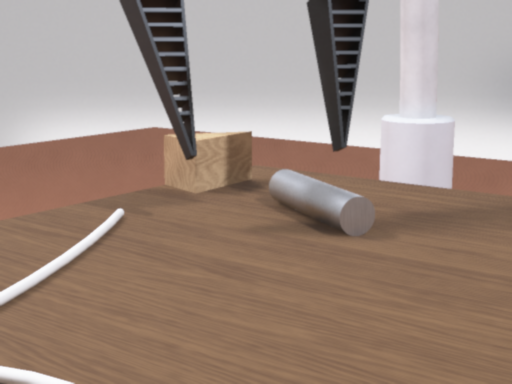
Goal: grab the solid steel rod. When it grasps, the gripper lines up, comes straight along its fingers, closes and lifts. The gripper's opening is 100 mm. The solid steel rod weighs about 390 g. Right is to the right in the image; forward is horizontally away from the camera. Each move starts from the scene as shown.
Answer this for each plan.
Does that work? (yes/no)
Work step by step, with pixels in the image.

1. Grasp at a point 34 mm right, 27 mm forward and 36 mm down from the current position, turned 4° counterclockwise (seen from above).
Open fingertips: (250, 205) and (376, 193)
Their height above the table: 8 mm
Way in: clear.
The fingers overlap it by 20 mm from their tips.
Width at the pads: 26 mm
Once gripped, the pads press on it about 5° from head-on.
Weight: about 390 g
Center of mass: (317, 199)
The pads can hold that.
Answer: yes

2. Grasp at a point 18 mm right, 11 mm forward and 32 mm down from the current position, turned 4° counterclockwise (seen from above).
Open fingertips: (226, 204) and (358, 191)
Their height above the table: 12 mm
Way in: clear.
The fingers overlap it by 15 mm from their tips.
Width at the pads: 25 mm
Once gripped, the pads press on it about 10° from head-on.
Weight: about 390 g
Center of mass: (317, 199)
The pads can hold that.
Answer: yes

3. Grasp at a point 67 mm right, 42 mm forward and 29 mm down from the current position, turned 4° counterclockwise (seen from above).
Open fingertips: (298, 191) and (419, 180)
Their height above the table: 15 mm
Way in: a finger hits the solid steel rod at (292, 177).
Answer: no
